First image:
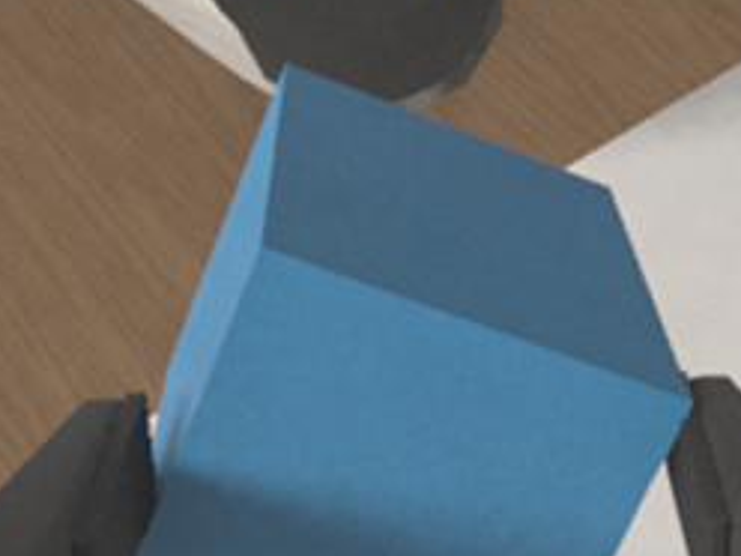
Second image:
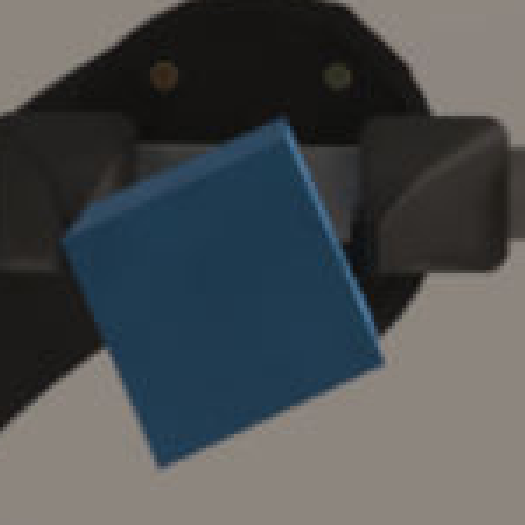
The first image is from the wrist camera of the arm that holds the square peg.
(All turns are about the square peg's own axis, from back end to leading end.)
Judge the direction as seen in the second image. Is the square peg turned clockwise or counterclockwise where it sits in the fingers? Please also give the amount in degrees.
Counterclockwise, 24.6 degrees
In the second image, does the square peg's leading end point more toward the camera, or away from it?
Toward
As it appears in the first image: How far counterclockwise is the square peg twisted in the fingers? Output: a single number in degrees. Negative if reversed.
-24.6
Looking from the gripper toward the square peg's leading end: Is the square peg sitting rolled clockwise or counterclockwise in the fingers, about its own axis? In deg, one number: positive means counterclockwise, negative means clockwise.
-24.6
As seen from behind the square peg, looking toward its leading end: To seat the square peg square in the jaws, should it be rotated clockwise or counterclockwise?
Counterclockwise
